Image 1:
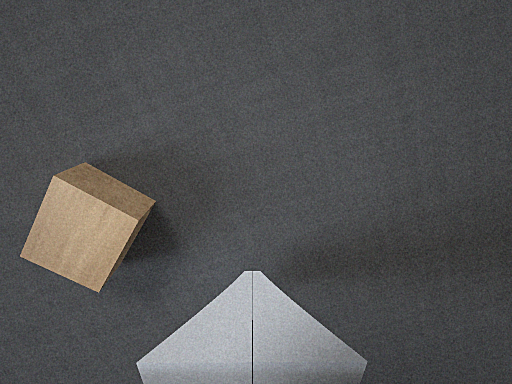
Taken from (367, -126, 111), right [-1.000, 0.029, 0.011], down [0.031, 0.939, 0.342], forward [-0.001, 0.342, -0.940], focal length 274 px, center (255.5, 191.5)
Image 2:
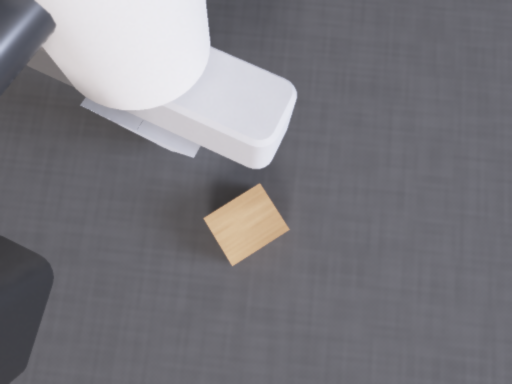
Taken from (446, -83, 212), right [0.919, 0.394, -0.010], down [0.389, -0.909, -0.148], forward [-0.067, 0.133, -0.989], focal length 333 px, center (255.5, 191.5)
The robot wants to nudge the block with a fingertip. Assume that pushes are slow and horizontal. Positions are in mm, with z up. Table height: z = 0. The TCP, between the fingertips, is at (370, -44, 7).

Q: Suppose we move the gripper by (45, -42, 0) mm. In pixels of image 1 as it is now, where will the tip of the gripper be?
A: (137, 202)

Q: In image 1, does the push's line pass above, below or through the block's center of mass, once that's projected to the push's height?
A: Above it

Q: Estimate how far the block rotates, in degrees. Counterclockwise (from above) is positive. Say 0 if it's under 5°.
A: 28
